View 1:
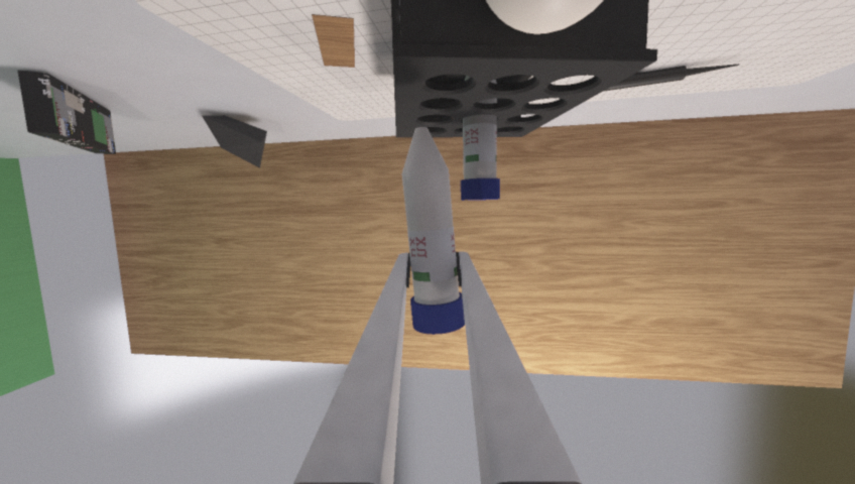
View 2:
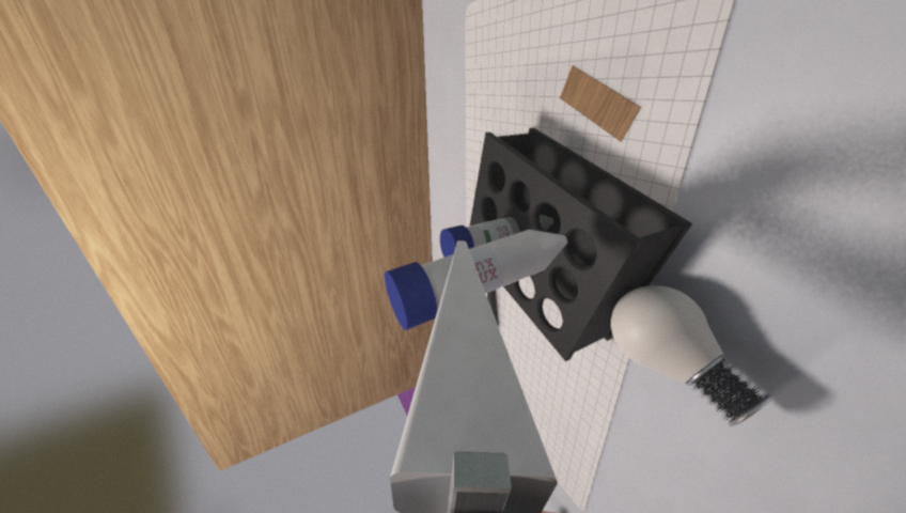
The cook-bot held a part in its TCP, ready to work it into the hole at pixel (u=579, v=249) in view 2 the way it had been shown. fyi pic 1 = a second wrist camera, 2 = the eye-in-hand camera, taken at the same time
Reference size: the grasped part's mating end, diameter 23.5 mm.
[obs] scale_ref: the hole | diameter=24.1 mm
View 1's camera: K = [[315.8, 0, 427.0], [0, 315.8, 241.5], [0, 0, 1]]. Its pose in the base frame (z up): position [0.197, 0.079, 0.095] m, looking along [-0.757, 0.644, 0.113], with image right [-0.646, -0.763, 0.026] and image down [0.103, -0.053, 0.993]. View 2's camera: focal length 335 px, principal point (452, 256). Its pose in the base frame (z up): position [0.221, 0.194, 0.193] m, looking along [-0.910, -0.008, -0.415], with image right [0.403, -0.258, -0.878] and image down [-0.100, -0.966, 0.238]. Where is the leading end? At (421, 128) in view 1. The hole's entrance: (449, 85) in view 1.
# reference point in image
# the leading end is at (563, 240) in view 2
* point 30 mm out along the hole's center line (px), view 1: (450, 147)
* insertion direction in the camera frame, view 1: [-0.03, -0.99, -0.11]
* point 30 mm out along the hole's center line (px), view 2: (542, 261)
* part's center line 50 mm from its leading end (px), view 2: (489, 267)
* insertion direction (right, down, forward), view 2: [0.88, -0.24, 0.42]
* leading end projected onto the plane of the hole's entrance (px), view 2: (589, 232)
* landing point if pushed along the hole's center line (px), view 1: (420, 83)
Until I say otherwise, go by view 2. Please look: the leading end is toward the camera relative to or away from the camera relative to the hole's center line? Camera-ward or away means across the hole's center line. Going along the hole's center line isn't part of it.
toward
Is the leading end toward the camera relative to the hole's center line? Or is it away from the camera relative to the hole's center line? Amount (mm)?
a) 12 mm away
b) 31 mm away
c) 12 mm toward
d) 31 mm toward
c
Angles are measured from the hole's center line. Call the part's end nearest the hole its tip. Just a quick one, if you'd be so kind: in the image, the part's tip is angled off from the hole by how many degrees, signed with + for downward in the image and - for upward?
-3°
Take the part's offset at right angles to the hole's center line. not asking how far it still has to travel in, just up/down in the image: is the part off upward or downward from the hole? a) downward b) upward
b
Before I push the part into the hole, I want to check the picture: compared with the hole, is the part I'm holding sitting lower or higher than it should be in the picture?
higher
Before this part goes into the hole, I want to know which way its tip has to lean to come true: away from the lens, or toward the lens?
Away from the lens
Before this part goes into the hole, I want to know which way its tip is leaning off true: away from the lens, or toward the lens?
Toward the lens
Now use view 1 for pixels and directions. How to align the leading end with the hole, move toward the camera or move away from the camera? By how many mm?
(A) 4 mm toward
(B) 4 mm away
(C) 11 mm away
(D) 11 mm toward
B
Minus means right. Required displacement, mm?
-14 mm
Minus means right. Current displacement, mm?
14 mm
